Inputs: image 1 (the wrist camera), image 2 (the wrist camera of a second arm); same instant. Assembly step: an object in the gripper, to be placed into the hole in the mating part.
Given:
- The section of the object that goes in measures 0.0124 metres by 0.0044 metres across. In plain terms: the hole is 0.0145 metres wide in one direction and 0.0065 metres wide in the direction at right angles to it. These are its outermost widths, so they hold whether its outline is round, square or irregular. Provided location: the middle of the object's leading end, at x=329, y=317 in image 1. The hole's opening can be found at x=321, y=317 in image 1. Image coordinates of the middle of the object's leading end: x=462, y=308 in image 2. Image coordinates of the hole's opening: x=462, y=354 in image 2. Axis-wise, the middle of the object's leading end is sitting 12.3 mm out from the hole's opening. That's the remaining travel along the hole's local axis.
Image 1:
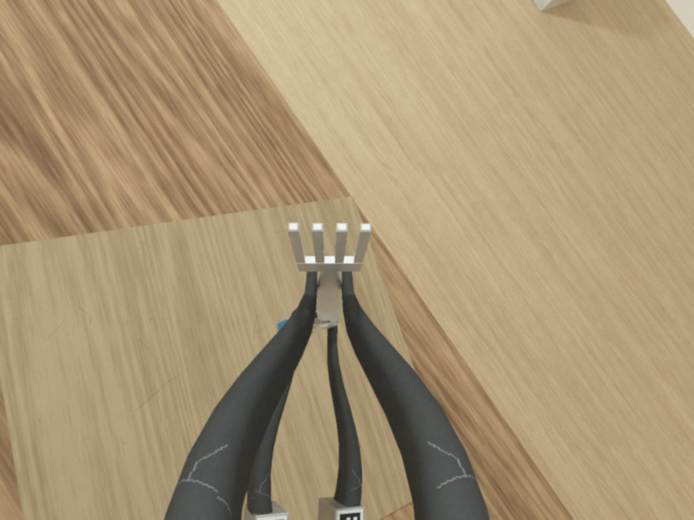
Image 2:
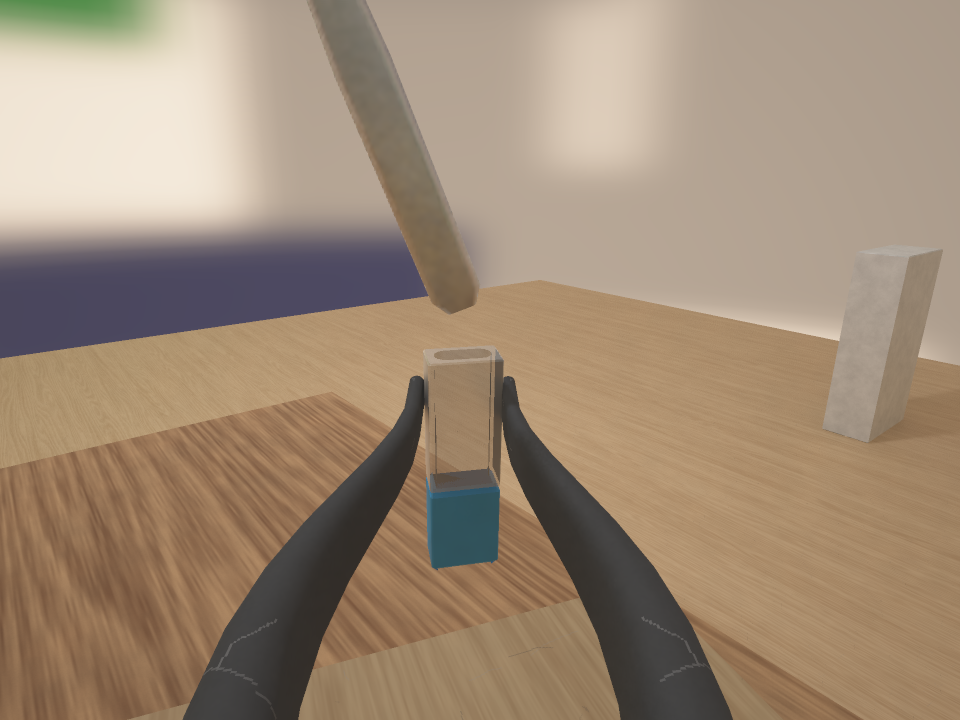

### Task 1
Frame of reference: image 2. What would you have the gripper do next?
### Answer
Swing the object's tail end 22° right, pivoting on its leading end. Turn it 8° counterclockwise, as seen from its tail end. Move the object 1.6 mm away from the camera. Then guide it straight in.
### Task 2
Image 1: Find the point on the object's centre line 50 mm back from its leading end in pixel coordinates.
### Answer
x=329, y=302
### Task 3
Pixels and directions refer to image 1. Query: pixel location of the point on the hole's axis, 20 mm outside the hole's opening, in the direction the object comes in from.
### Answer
x=335, y=312
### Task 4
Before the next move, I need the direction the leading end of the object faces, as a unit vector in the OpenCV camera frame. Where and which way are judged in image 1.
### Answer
[-0.04, 0.26, 0.96]
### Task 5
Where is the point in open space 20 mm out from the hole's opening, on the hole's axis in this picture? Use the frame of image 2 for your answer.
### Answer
x=463, y=275
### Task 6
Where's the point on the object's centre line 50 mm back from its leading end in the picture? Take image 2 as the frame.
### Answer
x=374, y=94
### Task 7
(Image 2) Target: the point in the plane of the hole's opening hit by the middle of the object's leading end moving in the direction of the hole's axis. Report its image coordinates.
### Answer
x=461, y=356
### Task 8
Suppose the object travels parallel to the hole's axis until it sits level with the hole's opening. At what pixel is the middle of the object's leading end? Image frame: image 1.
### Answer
x=321, y=320
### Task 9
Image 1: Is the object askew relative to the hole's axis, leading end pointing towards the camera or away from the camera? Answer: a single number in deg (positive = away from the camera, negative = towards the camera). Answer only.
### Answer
20
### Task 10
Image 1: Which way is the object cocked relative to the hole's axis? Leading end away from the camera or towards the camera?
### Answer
away
